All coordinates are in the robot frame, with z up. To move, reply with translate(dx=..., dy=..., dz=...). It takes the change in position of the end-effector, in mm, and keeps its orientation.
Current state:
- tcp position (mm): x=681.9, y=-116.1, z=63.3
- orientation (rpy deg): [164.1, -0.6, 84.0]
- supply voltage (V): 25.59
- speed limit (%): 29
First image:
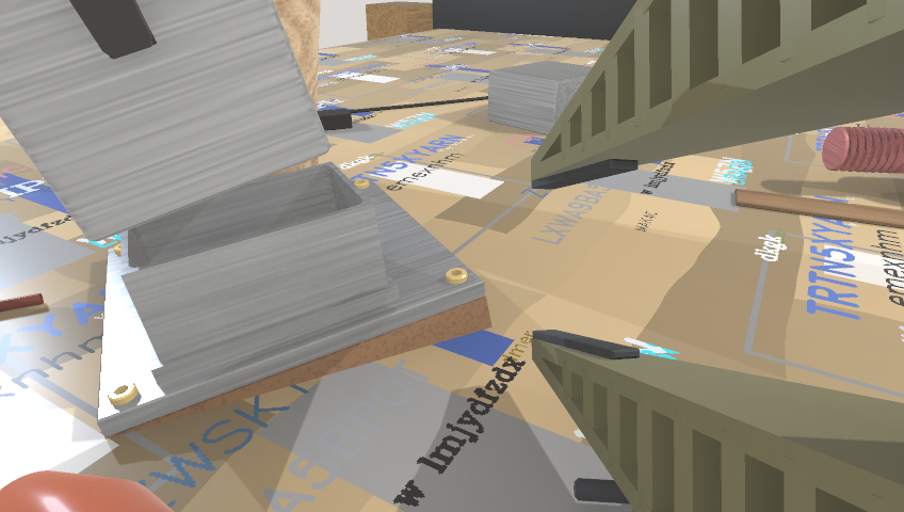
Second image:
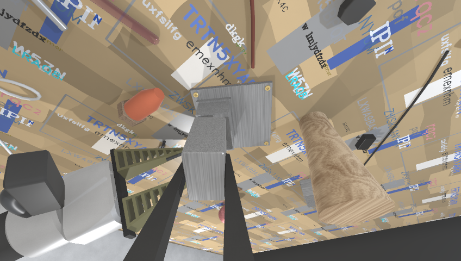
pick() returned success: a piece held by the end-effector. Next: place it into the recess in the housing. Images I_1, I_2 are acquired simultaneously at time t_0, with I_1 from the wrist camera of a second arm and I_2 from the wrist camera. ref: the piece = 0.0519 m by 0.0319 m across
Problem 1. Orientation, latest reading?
[164.1, -0.6, 84.0]

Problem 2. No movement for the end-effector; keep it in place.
translate(dx=0.0, dy=0.0, dz=0.0)
